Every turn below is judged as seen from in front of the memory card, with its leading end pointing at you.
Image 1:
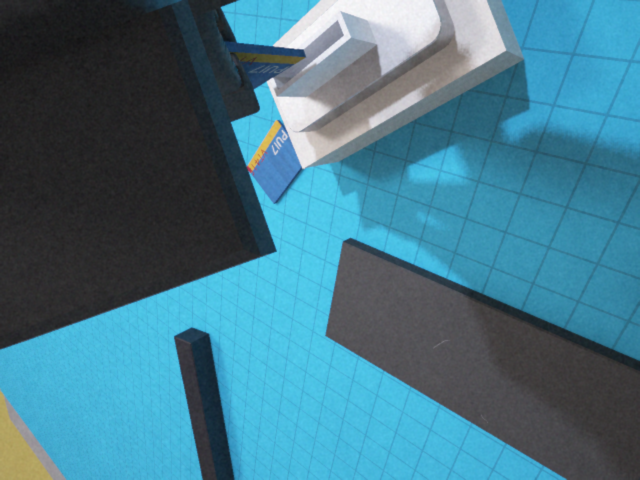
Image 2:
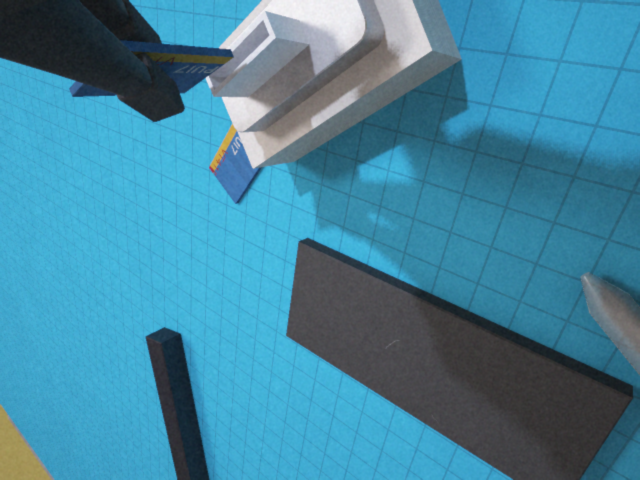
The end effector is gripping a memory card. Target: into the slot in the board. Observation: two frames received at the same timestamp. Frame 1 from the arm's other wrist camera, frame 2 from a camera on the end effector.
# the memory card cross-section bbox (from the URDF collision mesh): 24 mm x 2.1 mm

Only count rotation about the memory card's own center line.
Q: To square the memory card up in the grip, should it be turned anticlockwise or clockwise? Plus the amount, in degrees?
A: 6 degrees clockwise
